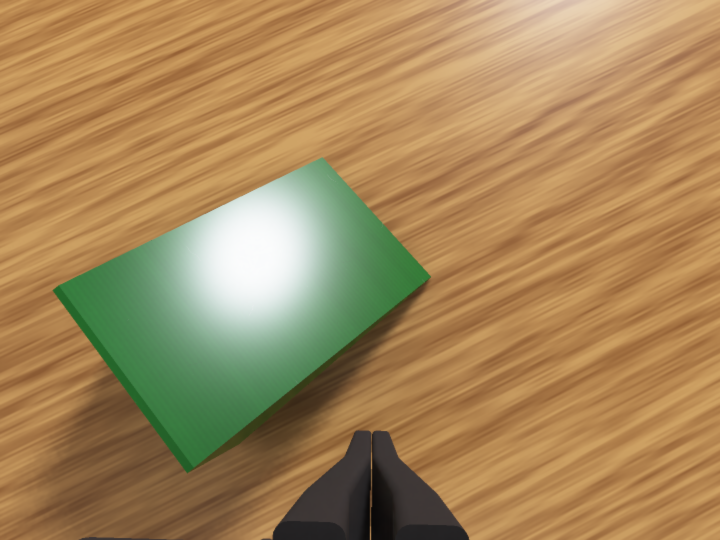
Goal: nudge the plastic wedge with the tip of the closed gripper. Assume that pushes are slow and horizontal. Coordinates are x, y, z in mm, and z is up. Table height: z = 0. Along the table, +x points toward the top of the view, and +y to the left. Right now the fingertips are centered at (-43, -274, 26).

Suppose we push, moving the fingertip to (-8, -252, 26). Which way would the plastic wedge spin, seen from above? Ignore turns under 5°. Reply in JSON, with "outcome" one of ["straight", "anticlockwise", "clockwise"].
{"outcome": "anticlockwise"}

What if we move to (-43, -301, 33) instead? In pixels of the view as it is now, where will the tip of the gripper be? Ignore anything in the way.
(476, 476)
